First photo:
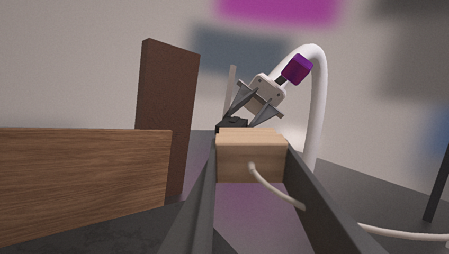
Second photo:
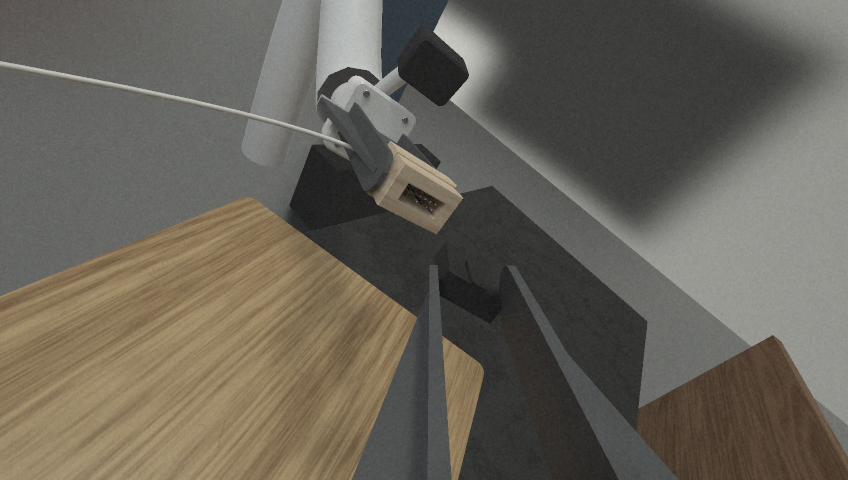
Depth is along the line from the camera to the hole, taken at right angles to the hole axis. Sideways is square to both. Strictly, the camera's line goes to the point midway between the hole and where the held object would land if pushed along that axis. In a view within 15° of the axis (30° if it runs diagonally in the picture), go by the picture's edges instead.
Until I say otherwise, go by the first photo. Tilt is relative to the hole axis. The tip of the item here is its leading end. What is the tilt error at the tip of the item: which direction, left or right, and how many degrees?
Left, 21°

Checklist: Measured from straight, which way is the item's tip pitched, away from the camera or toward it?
The tip is pitched 4° toward the camera.

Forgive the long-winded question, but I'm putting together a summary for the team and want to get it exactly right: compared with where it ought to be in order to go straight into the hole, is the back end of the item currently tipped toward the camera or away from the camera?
Away

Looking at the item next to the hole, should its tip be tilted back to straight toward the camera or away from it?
Its tip should be tilted back away from the camera.

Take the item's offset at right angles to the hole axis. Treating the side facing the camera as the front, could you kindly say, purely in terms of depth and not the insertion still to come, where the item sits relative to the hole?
Behind it

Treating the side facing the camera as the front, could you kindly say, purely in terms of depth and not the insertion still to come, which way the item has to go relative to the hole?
Toward the front

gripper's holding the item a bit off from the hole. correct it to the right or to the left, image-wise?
to the right
